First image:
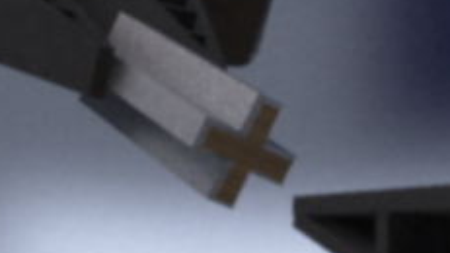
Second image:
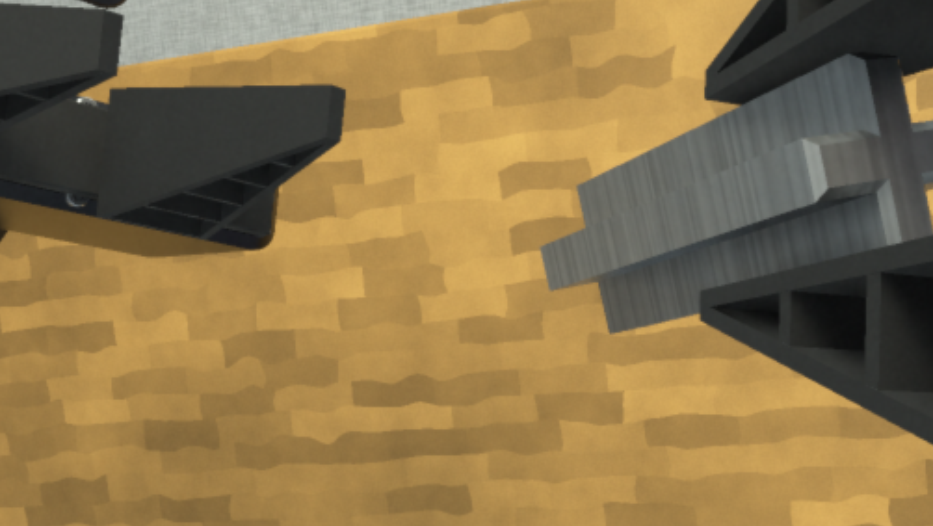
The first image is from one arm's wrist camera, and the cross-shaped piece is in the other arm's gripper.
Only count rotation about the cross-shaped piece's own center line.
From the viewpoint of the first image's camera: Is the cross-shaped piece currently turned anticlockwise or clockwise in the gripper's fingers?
clockwise

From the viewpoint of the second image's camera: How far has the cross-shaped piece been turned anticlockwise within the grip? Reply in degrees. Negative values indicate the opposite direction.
14
